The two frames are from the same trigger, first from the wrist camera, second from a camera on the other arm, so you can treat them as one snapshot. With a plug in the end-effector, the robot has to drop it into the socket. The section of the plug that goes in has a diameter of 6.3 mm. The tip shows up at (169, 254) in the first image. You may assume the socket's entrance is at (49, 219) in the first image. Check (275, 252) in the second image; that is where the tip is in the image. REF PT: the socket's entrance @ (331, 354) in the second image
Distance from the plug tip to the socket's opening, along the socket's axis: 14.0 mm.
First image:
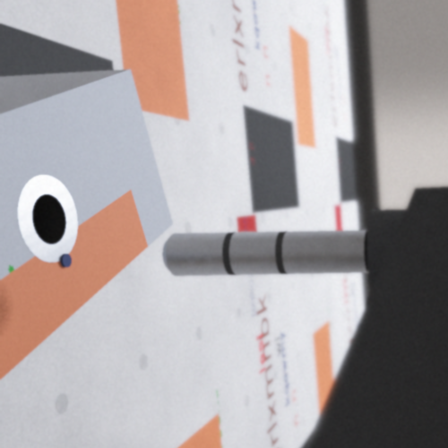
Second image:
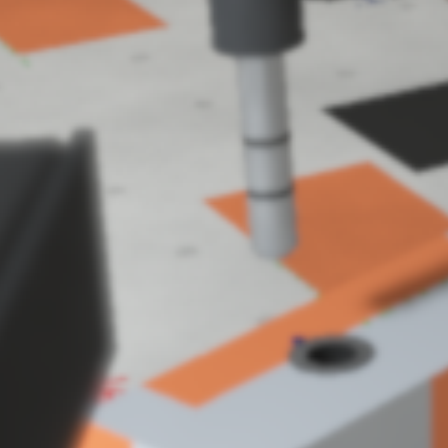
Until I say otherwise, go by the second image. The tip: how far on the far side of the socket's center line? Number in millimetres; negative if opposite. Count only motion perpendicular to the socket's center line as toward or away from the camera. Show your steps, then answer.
The second image: tip at (275, 252), socket at (331, 354)
The first image: tip at (169, 254), socket at (49, 219)
Let g be the gap along the axis, d the offset away from the second image's camera, and s the offset to the right in the second image
s ≈ -7.1 mm
In the second image it looks 14.0 mm out along the axis: 0.89 g + 0.45 d + 0.01 s = 14.0
In the first image it looks 6.0 mm across the axis (down is positive): 0.91 d - 0.42 s = 6.0
Solving: g = 14.1 mm, d = 3.3 mm
So: 3.3
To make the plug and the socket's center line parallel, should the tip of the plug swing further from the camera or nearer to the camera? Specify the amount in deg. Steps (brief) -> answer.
If it were straight, the plug would be seen about 66° from end-on
It's seen about 67° from end-on
Its tail end leans 67 - 66 = 1° further from the camera, so its tip points nearer to the camera
So: 1° further
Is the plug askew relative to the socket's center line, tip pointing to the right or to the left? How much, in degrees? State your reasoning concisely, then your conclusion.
Tip at (275, 252)
30 mm back along its center line: (258, 42)
If it were straight, that would be at (267, 43)
The difference has a component of 8.7 px to the left
At about 7.74 px/mm, that's 8.7 / 7.74 = 1.1 mm
Its tail end leans asin(1.1 / 30) = 2° that way, so its tip points to the right
So: 2° right
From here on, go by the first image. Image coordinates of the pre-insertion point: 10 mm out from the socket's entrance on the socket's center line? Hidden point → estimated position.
(119, 215)
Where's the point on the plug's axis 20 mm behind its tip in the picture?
(305, 252)
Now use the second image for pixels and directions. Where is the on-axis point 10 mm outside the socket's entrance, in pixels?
(329, 287)
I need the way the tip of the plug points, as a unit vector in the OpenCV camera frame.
[0.02, 0.96, 0.28]
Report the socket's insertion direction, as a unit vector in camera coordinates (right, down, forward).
[-0.02, 0.96, 0.29]
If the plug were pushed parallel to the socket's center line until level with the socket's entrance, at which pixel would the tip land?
(278, 346)
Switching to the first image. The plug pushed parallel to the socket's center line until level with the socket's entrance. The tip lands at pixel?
(77, 258)
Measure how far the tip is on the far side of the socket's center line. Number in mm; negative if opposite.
5.2
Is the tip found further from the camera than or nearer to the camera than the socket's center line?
further
